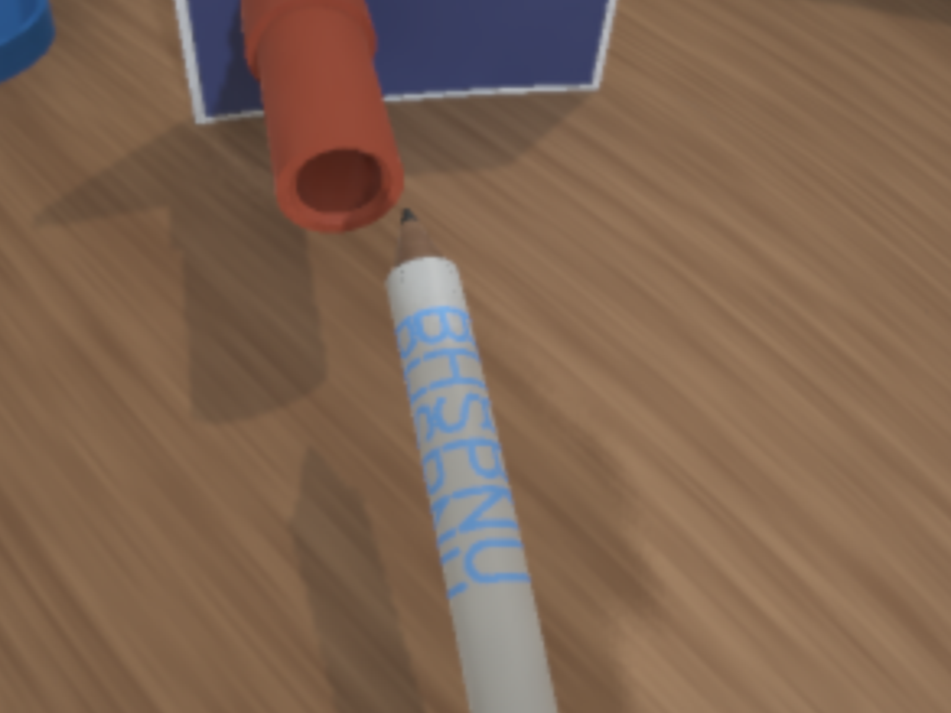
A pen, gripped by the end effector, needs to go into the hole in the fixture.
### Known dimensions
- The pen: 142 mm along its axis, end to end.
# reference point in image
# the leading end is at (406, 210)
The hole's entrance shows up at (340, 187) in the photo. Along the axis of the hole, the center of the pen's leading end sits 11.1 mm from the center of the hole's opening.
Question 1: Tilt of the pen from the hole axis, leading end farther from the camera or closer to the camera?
closer
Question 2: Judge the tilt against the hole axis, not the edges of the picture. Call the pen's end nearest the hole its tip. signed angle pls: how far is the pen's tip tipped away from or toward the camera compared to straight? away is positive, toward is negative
-9°
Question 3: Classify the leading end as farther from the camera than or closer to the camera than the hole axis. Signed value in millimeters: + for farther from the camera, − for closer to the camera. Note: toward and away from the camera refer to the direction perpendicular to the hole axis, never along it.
-2.1
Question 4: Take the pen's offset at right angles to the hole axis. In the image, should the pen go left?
Yes
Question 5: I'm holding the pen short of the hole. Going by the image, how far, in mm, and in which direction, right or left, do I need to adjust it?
9.4 mm, left
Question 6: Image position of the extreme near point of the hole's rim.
(331, 155)
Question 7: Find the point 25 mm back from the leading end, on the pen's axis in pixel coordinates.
(437, 344)
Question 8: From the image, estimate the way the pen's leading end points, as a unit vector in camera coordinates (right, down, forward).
[-0.17, -0.94, 0.30]
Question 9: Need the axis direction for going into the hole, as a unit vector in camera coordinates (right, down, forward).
[-0.16, -0.89, 0.43]
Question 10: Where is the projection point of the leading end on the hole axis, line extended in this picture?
(350, 232)
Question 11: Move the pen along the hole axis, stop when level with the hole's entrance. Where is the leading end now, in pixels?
(394, 165)
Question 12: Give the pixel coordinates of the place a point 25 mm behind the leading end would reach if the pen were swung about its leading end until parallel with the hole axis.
(437, 330)
